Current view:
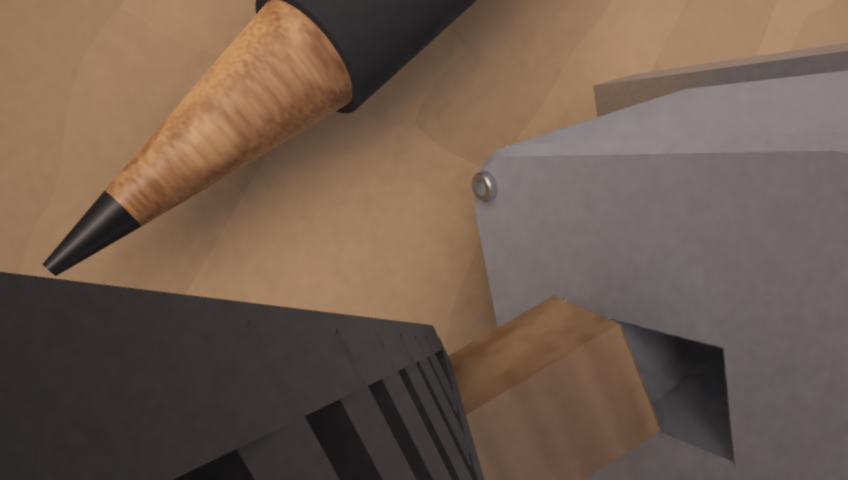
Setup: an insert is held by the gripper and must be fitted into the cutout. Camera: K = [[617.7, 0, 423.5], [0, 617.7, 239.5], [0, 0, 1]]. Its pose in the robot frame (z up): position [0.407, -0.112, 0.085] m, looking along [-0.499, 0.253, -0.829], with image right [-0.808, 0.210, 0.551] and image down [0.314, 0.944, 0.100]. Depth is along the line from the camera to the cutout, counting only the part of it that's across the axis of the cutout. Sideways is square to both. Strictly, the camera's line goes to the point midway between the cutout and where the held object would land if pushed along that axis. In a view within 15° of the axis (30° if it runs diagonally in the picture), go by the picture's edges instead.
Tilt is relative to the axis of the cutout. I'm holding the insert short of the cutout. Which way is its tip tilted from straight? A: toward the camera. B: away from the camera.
A

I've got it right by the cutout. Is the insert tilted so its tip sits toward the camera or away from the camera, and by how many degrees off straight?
Tip toward the camera, 19°

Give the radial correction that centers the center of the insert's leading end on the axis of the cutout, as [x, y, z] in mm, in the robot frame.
[0.0, 5.6, 4.0]

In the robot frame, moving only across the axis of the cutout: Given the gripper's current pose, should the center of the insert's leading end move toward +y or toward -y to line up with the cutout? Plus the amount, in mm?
+y, 6 mm

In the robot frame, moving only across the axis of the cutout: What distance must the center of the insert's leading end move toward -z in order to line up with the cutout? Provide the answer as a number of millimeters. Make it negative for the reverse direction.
-4

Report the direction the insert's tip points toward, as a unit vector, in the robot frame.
[-0.94, -0.20, 0.27]

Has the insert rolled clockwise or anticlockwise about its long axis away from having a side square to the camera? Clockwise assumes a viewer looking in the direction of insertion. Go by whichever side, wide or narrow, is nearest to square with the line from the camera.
Clockwise

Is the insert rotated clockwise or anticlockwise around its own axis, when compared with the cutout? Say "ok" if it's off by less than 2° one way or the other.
Anticlockwise

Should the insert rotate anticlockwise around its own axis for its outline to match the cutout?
No

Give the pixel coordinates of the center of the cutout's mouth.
x=668, y=389

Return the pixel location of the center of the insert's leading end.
x=607, y=356

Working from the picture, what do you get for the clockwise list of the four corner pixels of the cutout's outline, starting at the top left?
x=612, y=322, x=720, y=350, x=731, y=464, x=627, y=420

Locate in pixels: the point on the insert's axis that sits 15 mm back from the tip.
x=499, y=421

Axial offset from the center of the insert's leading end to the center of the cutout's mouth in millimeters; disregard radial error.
5 mm

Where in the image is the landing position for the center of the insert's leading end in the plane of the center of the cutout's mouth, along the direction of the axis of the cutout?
x=634, y=339

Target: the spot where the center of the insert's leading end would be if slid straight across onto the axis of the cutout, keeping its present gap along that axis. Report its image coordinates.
x=641, y=408
